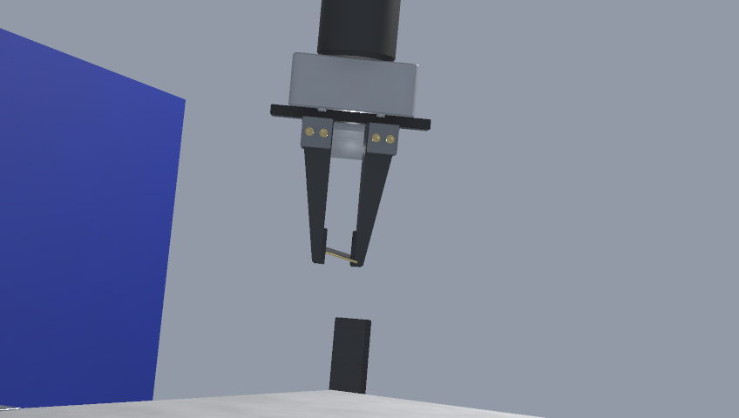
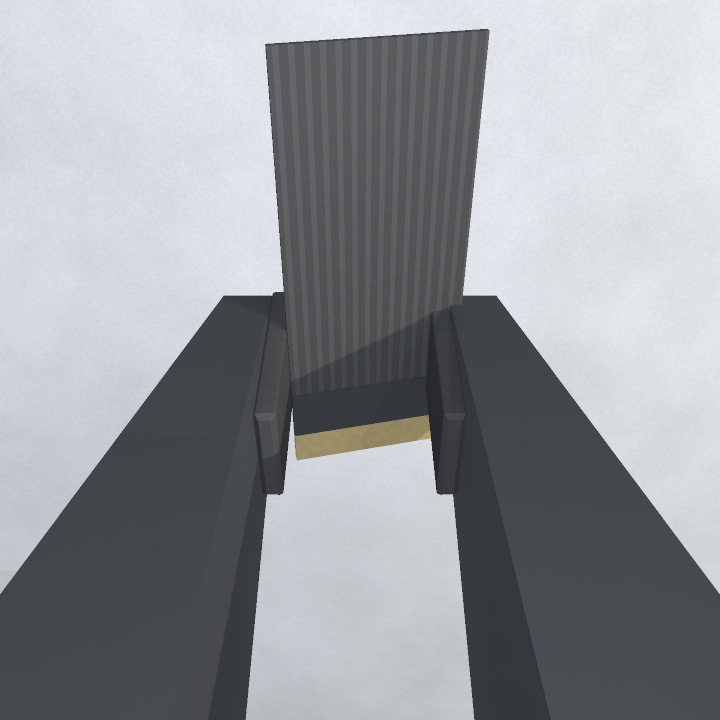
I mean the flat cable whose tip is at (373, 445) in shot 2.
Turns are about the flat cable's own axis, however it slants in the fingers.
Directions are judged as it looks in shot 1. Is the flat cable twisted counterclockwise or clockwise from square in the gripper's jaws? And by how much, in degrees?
13° clockwise
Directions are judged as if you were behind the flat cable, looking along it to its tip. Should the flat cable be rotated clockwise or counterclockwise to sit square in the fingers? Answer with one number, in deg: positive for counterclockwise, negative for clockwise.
-13
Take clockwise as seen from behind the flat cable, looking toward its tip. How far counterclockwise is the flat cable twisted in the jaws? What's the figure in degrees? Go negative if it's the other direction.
13
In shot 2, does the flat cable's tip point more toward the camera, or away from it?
away
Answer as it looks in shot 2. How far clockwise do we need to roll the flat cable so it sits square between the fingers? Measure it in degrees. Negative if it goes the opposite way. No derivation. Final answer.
13
